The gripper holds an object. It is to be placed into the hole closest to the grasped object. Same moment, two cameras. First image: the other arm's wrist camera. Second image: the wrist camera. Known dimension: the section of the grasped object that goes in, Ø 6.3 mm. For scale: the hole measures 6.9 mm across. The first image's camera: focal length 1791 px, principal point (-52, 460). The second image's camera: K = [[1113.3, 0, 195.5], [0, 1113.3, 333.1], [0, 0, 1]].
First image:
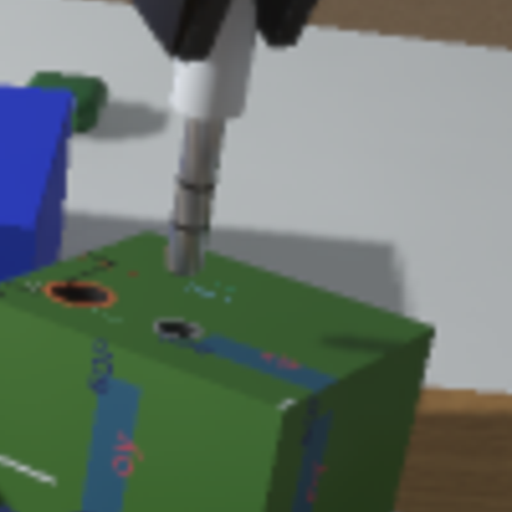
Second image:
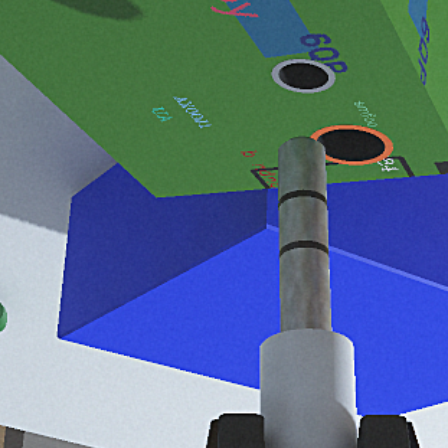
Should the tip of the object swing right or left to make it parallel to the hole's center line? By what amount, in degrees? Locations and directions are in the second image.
Right, 7 degrees

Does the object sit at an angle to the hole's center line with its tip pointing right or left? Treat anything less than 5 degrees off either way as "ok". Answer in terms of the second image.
Left

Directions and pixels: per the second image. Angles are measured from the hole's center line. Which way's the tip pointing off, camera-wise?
Away from the camera.
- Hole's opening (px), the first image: (177, 329)
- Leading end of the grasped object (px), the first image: (183, 271)
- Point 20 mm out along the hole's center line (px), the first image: (196, 217)
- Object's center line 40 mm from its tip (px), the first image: (217, 45)
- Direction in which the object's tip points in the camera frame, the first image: [-0.05, 0.81, 0.59]
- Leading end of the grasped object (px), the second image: (301, 145)
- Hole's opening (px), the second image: (303, 76)
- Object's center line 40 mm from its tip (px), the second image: (308, 425)
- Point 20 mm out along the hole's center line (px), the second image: (287, 209)
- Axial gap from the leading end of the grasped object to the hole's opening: 10.6 mm
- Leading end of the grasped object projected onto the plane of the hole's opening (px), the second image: (309, 76)
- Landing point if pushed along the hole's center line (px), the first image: (173, 329)
